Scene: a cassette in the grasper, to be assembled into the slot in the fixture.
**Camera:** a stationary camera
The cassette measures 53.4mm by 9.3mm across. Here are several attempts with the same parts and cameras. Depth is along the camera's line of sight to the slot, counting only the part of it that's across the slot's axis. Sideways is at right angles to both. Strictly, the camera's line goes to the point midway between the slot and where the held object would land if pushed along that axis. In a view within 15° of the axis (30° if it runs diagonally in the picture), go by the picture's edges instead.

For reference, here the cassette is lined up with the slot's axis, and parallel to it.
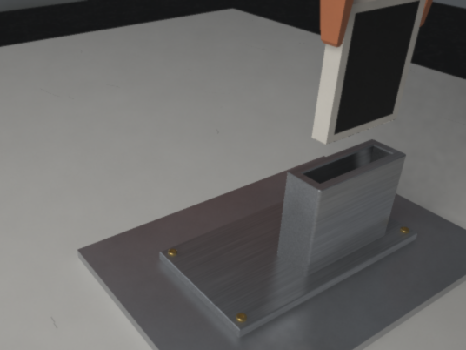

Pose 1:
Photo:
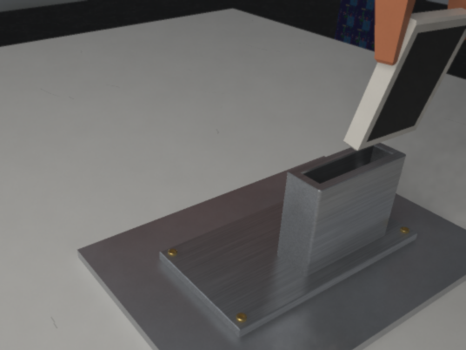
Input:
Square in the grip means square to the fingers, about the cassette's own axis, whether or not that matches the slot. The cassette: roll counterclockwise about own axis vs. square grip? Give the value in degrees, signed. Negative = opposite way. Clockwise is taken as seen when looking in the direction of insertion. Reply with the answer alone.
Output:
0
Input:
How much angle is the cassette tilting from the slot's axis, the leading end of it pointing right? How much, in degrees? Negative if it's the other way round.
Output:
-11
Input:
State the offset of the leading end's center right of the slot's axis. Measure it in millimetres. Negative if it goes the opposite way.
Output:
+13
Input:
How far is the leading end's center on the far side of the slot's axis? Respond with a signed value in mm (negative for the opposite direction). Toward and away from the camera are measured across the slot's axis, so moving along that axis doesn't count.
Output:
+13
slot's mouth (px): (348, 162)
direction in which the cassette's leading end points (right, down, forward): [-0.18, 0.76, 0.63]
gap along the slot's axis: 11 mm

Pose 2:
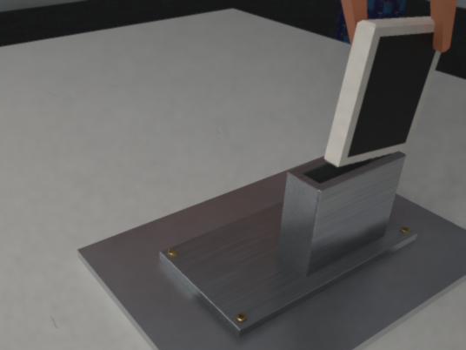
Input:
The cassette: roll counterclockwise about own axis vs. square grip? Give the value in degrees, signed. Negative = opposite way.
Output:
+31
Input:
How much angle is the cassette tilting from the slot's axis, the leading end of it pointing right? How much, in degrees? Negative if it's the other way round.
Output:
-4
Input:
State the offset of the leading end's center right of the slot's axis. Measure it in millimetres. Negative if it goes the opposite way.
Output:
+8
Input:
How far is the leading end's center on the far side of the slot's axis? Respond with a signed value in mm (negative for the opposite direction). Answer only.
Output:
-7
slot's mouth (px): (348, 162)
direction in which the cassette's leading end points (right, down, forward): [-0.09, 0.85, 0.52]
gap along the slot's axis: 9 mm

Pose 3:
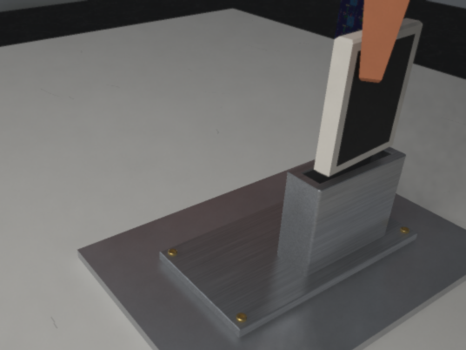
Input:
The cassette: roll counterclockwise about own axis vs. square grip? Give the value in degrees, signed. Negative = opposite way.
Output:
-31
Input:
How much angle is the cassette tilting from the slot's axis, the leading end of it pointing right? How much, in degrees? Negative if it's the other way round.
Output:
0
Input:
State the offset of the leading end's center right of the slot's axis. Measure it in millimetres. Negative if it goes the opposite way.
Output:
+2
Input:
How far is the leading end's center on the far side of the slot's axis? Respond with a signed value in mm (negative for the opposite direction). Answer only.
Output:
-5
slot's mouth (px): (348, 162)
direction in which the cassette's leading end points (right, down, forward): [0.00, 0.83, 0.56]
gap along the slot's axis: 5 mm

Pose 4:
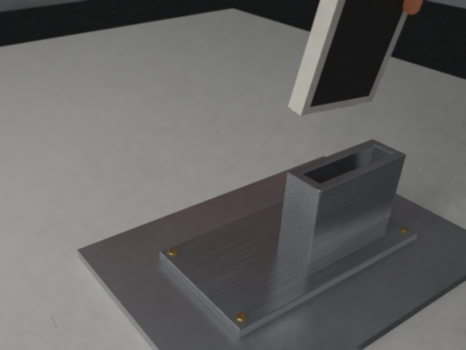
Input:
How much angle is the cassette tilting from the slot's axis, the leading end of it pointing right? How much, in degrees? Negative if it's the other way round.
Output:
-10
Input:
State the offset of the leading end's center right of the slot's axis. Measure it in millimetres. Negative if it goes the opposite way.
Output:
-14
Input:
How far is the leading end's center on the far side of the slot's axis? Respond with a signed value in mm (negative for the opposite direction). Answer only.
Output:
+6
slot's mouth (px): (348, 162)
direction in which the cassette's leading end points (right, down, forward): [-0.15, 0.78, 0.61]
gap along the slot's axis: 27 mm

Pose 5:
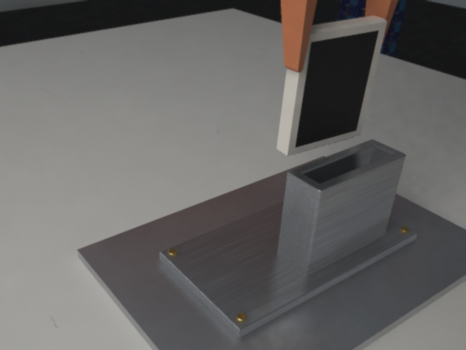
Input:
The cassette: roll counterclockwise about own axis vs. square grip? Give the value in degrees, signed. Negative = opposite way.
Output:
-5
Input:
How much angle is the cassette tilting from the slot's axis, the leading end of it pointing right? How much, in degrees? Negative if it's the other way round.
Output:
-1
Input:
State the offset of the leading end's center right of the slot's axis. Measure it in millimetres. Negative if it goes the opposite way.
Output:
-17
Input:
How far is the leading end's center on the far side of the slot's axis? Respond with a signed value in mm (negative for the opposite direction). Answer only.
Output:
+15
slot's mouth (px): (348, 162)
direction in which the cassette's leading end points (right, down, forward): [-0.02, 0.82, 0.57]
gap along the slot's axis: 1 mm

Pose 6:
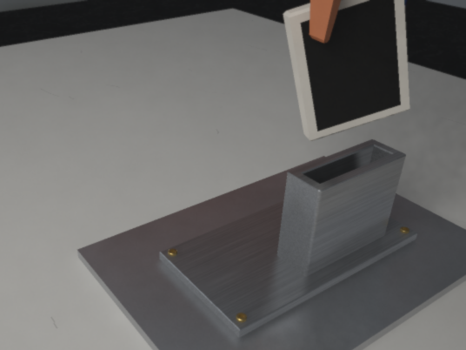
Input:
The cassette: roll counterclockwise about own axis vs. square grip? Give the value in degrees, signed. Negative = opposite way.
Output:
-27
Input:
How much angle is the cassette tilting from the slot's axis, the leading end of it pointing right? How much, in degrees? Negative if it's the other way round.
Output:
+15
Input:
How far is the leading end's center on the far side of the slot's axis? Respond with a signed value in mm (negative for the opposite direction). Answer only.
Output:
+9
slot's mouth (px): (348, 162)
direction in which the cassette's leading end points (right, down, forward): [0.27, 0.81, 0.52]
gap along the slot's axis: 18 mm

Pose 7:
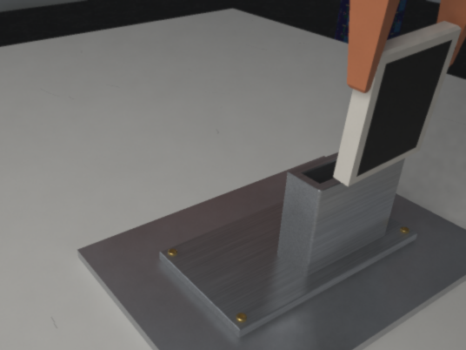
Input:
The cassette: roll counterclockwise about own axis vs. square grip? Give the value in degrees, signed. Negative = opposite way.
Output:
0
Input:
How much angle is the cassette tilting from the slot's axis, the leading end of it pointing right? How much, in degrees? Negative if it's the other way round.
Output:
-2
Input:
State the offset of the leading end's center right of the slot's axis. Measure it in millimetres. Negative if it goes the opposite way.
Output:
+14
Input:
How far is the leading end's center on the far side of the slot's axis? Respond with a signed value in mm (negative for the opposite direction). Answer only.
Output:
-11
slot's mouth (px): (348, 162)
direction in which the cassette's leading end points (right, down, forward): [0.00, 0.77, 0.64]
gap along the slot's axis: 7 mm
